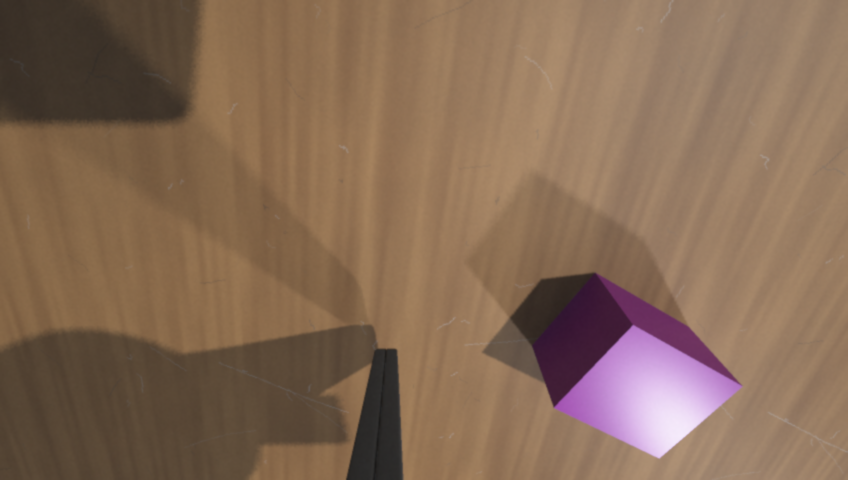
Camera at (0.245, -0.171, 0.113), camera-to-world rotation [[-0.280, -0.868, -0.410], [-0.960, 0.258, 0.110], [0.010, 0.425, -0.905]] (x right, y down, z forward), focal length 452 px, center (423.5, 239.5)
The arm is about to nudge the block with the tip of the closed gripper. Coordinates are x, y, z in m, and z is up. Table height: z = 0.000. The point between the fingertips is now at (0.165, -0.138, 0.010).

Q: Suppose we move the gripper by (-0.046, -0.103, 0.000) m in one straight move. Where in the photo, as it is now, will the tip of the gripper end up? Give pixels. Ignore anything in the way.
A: (758, 398)

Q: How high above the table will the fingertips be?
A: 0.010 m

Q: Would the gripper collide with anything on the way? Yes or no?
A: Yes
